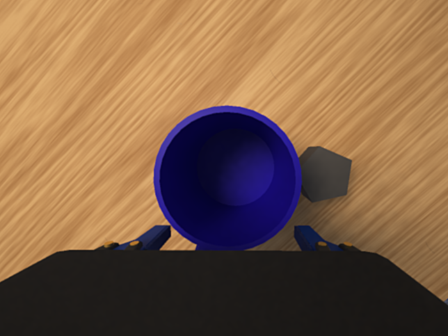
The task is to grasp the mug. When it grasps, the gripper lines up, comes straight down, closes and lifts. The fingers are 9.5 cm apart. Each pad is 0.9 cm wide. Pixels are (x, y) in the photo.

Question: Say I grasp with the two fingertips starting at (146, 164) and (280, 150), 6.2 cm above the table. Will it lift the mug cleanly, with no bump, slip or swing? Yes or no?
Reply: No
